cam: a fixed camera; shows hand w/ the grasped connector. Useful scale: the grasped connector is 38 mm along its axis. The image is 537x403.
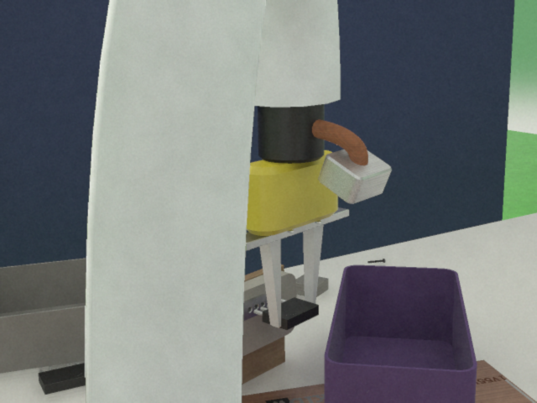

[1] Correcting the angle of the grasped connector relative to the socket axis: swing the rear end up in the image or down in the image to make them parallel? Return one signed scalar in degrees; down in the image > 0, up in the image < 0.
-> -0.2
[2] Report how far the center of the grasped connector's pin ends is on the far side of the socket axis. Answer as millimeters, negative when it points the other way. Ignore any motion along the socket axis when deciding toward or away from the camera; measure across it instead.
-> 0.2
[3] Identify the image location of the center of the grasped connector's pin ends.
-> [267, 305]
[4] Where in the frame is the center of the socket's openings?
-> [262, 304]
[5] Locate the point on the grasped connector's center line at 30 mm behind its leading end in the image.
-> [295, 314]
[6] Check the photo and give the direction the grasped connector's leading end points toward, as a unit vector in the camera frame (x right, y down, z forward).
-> [-0.75, -0.15, 0.65]
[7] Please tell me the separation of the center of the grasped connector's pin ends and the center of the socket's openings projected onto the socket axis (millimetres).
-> 5.6 mm
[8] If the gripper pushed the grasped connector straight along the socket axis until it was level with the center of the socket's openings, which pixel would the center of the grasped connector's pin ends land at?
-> [263, 304]
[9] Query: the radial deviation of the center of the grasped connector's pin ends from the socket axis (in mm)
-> 0.2 mm
